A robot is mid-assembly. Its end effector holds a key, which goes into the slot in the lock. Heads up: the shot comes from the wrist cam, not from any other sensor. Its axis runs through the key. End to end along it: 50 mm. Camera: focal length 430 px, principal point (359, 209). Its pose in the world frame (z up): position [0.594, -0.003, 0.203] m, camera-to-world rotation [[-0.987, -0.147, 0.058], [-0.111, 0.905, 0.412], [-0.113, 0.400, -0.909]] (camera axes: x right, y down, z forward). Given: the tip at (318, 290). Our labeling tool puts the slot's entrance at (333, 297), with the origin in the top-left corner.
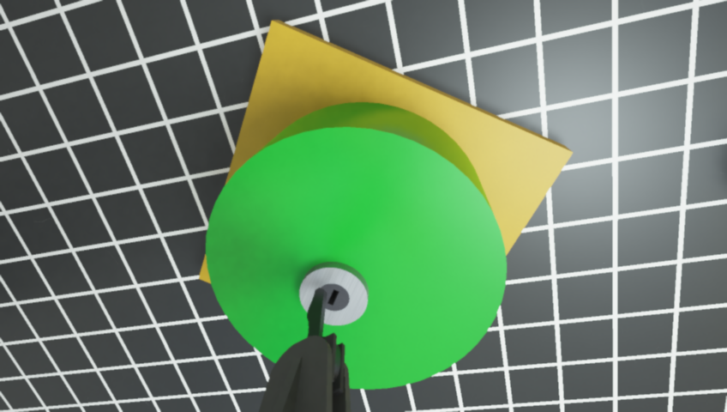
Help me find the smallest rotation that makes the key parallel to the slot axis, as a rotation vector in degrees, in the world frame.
[2, 7, 0]
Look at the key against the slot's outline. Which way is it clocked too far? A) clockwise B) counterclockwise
A
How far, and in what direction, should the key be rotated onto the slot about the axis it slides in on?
36 degrees counterclockwise
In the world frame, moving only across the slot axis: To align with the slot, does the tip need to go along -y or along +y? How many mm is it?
+y, 3.9 mm
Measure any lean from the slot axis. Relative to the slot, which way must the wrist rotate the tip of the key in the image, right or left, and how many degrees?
Right, 7 degrees
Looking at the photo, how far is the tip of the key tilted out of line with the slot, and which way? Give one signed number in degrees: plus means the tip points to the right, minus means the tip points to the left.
-7°
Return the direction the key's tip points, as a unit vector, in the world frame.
[0.12, -0.04, -0.99]
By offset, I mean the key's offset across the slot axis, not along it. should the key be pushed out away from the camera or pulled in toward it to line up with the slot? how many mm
pushed out away from the camera, 2.9 mm
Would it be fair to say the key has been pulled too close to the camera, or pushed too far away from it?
pulled
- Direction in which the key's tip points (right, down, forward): [0.00, -0.45, 0.89]
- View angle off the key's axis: 38°
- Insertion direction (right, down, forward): [0.11, -0.40, 0.91]
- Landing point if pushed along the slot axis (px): (319, 286)
